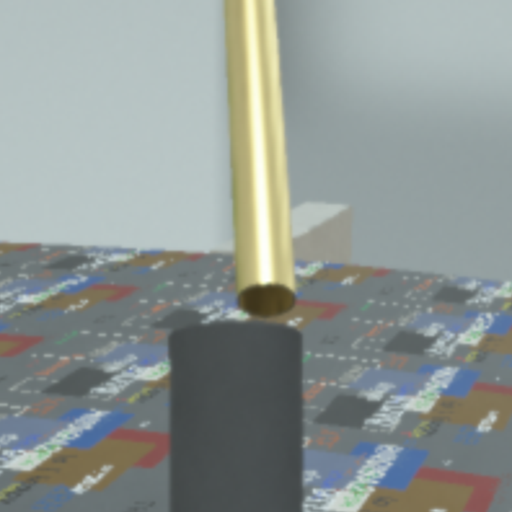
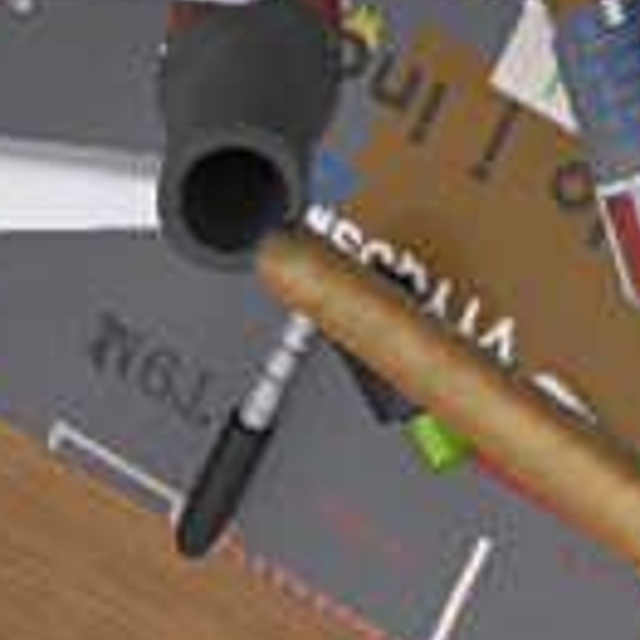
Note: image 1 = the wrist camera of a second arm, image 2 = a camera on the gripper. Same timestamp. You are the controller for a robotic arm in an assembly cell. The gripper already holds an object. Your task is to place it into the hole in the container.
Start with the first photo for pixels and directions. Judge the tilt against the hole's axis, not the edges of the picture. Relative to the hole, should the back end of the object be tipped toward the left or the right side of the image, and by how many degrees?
Toward the right side, 2 degrees
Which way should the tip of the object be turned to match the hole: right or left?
Left
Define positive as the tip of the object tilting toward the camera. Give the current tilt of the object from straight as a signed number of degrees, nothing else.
25
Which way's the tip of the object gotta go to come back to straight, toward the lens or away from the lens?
Away
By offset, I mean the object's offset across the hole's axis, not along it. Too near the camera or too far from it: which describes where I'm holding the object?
Too far from it.
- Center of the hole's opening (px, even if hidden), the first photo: (235, 331)
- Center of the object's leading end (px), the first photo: (266, 300)
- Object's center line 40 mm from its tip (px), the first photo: (251, 36)
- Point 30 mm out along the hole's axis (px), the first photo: (232, 46)
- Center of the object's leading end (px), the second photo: (288, 255)
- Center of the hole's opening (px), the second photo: (232, 199)
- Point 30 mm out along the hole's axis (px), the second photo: (217, 328)
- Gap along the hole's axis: 4.1 mm
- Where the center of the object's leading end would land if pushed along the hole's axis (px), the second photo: (289, 239)
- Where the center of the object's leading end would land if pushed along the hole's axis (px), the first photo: (266, 339)
